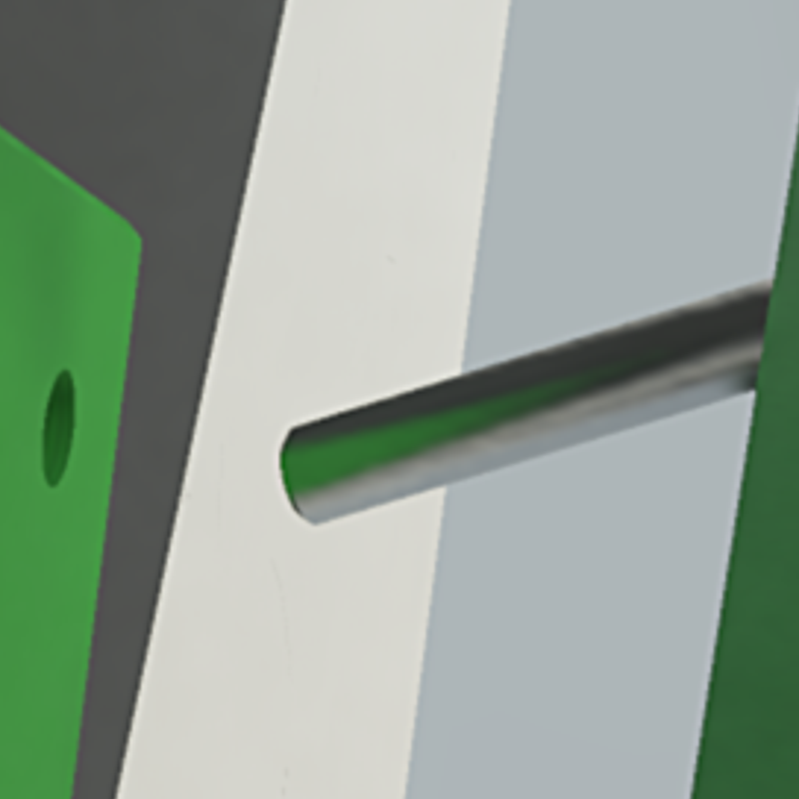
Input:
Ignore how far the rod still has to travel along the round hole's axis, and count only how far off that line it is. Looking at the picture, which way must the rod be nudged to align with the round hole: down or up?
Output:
Up
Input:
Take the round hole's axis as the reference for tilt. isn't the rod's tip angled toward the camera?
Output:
no
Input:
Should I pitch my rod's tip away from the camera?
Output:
No.
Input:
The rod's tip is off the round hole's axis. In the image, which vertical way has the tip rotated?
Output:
Down
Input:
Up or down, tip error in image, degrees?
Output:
Down 18°
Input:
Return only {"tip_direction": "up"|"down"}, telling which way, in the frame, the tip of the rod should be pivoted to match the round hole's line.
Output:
{"tip_direction": "up"}
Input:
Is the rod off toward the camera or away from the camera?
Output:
away from the camera
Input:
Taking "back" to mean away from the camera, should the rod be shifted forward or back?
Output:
forward
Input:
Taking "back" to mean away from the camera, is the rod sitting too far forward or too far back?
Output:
too far back
